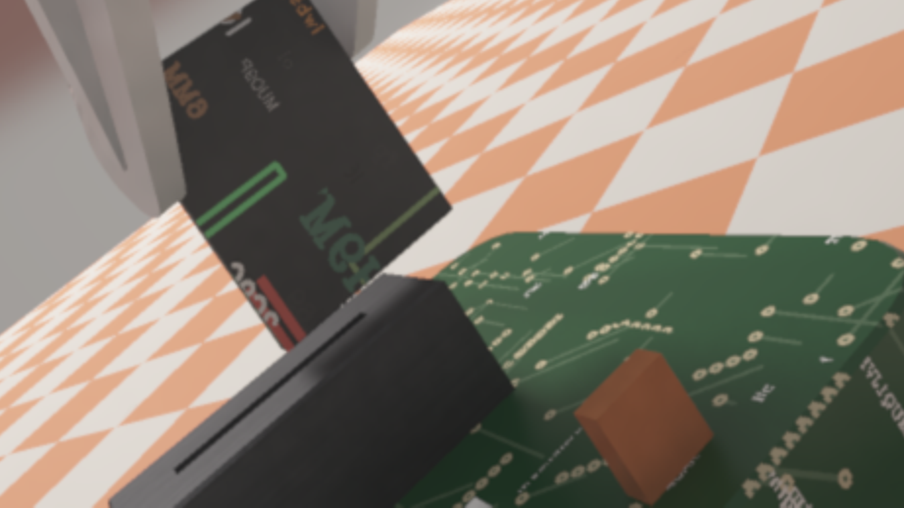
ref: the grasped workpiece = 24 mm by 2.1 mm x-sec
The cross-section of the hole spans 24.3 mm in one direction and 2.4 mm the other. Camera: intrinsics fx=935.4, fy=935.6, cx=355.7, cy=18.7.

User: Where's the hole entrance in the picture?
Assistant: [274, 388]
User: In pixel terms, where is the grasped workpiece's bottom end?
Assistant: [371, 277]
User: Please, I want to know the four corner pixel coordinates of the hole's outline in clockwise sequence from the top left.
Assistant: [173, 469], [360, 312], [368, 314], [177, 475]
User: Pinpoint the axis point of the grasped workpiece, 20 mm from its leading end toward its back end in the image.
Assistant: [266, 125]
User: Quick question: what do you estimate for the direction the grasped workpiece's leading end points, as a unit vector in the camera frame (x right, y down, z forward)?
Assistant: [0.56, 0.82, 0.04]
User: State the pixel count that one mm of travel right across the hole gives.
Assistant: 10.2
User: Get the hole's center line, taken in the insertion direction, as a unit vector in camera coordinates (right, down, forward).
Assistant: [0.55, 0.84, 0.02]
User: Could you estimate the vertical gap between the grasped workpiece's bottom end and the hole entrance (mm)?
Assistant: 2.7
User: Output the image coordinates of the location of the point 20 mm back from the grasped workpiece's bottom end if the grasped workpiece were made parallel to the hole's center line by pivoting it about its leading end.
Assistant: [269, 123]
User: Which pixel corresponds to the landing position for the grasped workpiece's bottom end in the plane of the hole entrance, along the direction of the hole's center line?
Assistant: [385, 297]
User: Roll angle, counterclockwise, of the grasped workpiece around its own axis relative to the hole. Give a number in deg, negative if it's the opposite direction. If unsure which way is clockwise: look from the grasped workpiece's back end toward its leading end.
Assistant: 0
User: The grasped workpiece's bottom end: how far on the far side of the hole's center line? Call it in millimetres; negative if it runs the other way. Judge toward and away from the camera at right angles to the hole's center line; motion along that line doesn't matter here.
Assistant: 2.4
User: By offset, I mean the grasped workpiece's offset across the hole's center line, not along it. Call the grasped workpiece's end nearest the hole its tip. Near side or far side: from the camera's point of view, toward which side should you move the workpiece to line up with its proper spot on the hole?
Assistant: Near side
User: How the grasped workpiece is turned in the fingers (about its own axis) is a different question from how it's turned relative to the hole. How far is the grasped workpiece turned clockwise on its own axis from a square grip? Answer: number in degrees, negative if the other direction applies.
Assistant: 6
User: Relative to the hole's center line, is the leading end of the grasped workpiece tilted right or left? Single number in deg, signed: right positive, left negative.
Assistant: 1
